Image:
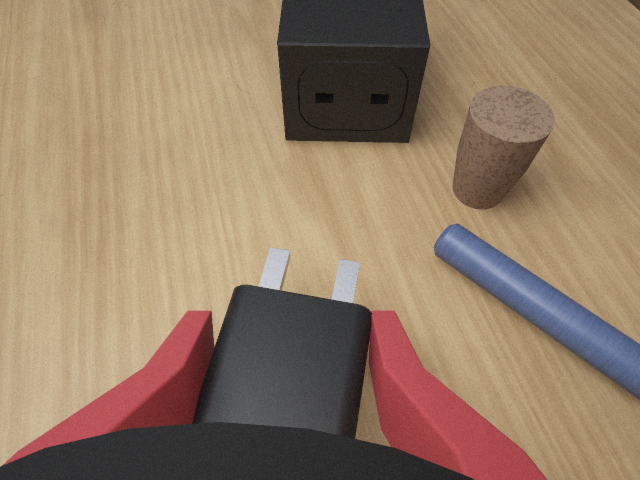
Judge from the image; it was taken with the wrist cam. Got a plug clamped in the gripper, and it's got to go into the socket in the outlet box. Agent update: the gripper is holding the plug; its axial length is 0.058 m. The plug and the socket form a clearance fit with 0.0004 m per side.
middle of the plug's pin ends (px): (314, 256)
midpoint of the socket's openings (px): (352, 98)
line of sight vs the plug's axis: 60°
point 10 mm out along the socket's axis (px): (352, 115)
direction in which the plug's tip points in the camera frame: [0.19, -0.82, 0.53]
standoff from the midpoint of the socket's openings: 74.2 mm
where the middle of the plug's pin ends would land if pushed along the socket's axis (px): (321, 98)
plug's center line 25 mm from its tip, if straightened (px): (312, 332)
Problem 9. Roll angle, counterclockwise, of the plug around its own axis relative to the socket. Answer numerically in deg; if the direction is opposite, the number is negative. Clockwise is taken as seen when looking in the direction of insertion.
0
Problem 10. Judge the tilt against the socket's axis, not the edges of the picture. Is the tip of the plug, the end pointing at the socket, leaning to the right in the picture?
Yes
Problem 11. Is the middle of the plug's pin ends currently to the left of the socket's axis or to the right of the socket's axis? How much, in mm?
12.4 mm left
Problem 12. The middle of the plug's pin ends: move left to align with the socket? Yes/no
no
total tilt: 10°
